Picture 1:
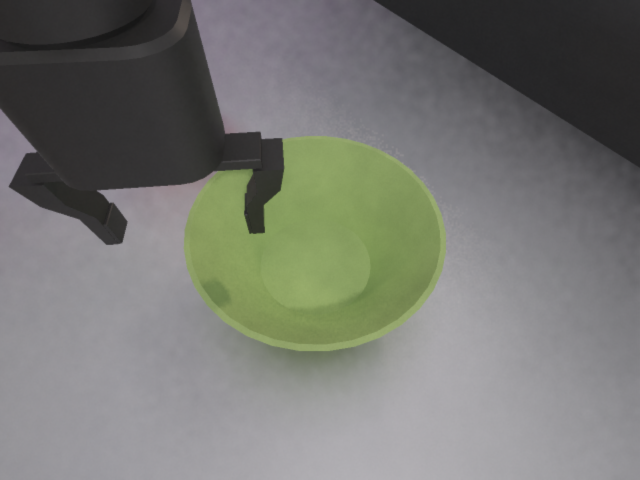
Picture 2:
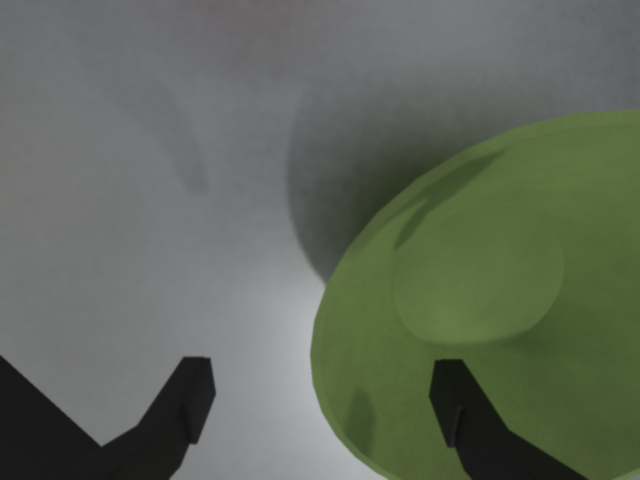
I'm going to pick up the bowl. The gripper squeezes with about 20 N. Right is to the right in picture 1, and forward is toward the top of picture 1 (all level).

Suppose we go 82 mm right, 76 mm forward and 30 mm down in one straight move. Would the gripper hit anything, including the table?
Yes.
